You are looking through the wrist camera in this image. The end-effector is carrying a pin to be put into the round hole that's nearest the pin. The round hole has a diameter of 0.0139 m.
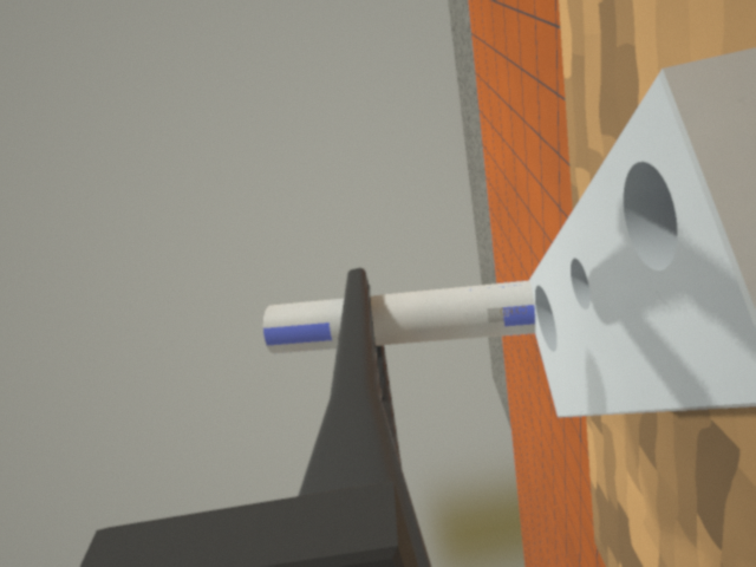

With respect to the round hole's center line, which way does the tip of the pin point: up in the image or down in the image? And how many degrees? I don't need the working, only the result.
Down, 7 degrees
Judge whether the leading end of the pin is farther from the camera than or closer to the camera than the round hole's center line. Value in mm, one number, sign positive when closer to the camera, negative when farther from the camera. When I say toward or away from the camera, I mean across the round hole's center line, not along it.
4
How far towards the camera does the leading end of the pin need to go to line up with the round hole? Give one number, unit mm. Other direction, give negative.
-4
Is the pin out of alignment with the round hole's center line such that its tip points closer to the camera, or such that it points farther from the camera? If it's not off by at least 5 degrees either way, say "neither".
Closer
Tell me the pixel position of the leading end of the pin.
[532, 307]
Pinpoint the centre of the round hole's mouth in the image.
[580, 284]
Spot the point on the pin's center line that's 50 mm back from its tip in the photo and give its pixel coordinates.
[341, 323]
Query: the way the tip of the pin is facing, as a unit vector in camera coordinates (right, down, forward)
[0.98, -0.10, -0.18]
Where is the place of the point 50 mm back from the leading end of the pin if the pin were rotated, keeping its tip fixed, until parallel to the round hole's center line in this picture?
[340, 345]
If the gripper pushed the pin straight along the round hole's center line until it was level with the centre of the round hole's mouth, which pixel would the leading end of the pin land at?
[588, 295]
